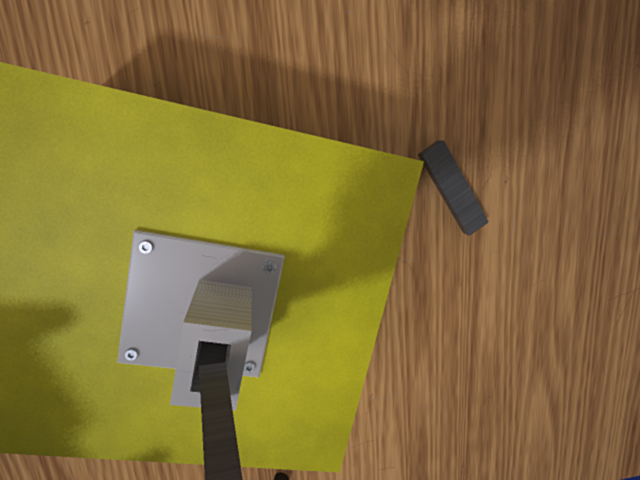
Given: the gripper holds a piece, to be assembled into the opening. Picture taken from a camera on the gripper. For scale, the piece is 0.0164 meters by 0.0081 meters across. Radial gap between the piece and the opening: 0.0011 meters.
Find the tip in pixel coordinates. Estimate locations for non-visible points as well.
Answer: (212, 383)
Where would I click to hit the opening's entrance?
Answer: (210, 368)
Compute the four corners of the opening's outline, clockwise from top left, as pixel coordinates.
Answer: (198, 340), (231, 344), (221, 394), (189, 391)
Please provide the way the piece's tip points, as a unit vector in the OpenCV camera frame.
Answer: [-0.30, -0.37, 0.88]
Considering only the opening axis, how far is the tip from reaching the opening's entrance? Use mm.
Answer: 3 mm
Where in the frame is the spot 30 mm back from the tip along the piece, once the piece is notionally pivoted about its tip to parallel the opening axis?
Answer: (201, 452)
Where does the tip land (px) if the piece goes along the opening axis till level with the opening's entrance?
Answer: (213, 377)
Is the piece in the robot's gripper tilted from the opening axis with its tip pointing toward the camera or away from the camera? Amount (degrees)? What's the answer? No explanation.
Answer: toward, 7°
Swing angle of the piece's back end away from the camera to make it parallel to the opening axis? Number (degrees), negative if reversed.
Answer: -7
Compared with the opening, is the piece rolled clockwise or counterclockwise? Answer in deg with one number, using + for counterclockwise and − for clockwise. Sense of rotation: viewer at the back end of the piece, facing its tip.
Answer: 11
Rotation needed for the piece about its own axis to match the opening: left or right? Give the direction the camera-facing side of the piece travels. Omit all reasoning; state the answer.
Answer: right
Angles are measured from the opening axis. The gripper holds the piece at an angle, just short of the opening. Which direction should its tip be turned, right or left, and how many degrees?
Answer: Right, 10 degrees
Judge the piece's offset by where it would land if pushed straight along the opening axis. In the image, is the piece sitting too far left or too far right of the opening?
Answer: Right
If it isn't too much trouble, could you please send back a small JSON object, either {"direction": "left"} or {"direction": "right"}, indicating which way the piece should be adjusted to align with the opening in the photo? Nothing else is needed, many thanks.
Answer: {"direction": "left"}
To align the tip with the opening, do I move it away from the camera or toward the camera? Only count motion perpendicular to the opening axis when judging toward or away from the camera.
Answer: toward
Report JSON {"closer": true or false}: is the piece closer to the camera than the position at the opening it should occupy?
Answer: {"closer": false}
